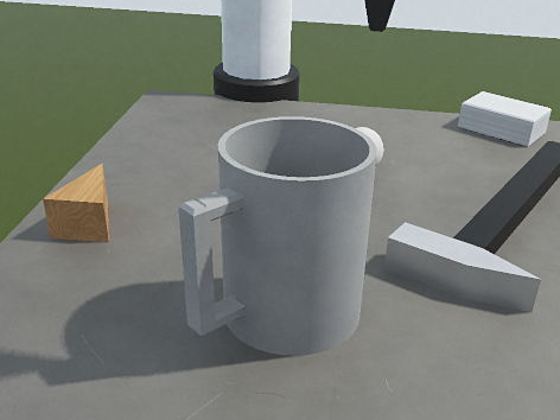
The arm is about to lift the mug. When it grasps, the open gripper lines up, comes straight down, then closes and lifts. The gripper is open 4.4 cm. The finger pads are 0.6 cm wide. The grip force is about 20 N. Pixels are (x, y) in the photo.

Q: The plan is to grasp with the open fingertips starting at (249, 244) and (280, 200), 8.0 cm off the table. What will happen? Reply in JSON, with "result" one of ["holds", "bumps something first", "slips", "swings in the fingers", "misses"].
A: {"result": "holds"}
